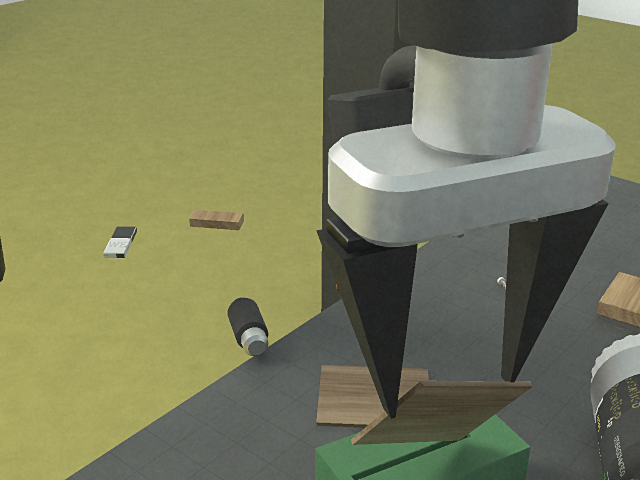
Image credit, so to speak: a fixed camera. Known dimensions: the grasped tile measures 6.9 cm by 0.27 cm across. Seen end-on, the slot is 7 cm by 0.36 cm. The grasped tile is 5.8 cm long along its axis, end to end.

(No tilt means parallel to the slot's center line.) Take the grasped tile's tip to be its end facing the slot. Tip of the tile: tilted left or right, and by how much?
Left by 32°
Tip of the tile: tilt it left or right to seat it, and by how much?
Right by 32°
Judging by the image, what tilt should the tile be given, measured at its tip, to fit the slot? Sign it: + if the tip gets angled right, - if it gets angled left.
32°
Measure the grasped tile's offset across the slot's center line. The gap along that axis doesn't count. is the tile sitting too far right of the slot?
no
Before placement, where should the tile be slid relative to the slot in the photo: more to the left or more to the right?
It should be slid more to the right.
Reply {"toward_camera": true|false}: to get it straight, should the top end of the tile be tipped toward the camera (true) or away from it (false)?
{"toward_camera": false}
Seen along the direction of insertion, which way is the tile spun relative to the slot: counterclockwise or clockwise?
It's spun clockwise.
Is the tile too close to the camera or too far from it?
Too close
